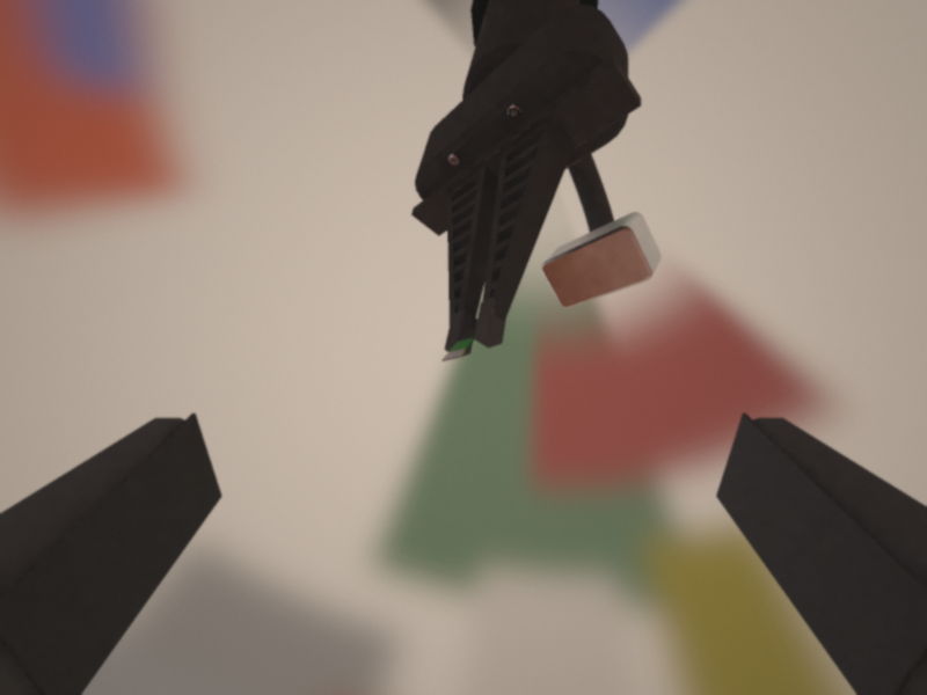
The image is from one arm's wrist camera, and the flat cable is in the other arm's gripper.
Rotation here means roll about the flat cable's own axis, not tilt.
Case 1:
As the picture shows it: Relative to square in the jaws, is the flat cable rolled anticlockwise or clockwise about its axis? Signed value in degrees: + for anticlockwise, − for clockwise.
-5
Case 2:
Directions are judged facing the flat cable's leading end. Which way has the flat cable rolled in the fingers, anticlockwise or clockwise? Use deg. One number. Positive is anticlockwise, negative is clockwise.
-5
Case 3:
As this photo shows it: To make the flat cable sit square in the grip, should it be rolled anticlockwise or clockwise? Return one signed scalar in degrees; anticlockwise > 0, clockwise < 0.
5
